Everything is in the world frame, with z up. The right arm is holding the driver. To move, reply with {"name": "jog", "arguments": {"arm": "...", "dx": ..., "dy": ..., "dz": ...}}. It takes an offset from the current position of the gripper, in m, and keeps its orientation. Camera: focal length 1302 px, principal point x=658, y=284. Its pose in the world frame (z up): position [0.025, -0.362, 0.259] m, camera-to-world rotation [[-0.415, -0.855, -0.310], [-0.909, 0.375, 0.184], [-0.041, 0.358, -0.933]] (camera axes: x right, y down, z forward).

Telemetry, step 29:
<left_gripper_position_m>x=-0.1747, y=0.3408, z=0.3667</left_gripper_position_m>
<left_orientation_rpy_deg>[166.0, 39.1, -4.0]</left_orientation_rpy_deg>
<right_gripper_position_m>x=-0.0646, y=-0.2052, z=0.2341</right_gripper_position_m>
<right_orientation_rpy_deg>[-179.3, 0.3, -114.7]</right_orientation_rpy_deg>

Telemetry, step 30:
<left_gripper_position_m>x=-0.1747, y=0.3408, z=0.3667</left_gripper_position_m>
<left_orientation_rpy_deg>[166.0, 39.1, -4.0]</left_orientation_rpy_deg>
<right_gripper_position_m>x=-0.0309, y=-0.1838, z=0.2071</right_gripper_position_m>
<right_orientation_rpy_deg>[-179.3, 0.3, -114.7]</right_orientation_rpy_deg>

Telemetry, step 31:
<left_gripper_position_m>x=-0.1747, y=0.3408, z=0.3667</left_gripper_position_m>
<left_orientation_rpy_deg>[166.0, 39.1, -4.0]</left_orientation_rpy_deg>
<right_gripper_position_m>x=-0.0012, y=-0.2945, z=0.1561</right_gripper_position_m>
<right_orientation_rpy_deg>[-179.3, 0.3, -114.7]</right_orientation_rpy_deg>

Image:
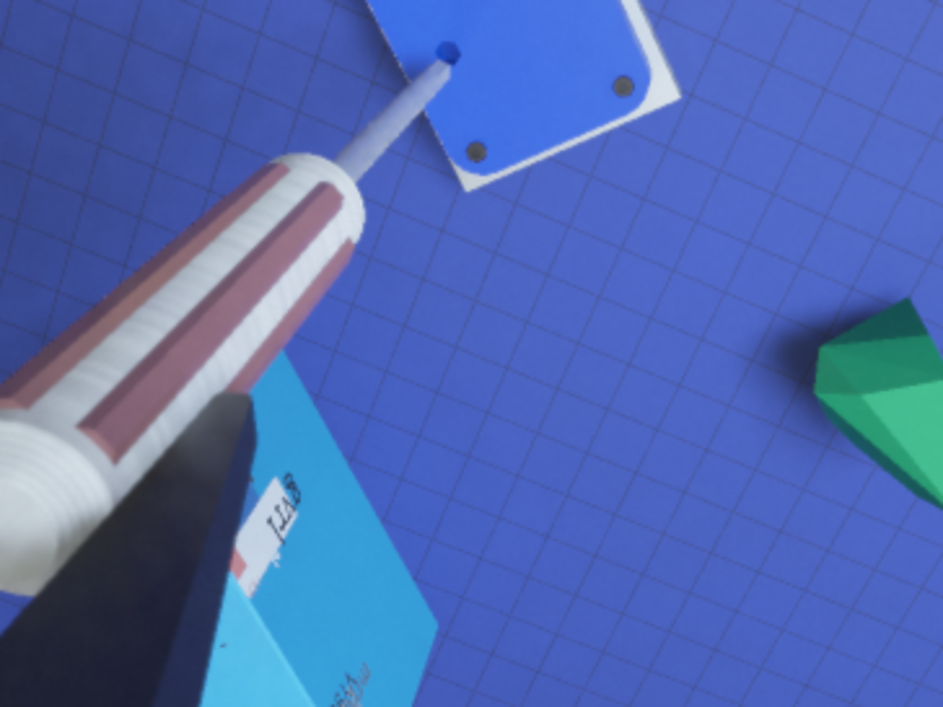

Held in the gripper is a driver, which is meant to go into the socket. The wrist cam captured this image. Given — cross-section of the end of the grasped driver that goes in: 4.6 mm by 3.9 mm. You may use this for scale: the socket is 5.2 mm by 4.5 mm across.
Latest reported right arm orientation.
[-179.3, 0.3, -114.7]
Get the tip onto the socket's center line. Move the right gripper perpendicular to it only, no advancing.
{"name": "jog", "arguments": {"arm": "right", "dx": 0.0020, "dy": -0.0022, "dz": 0.0000}}
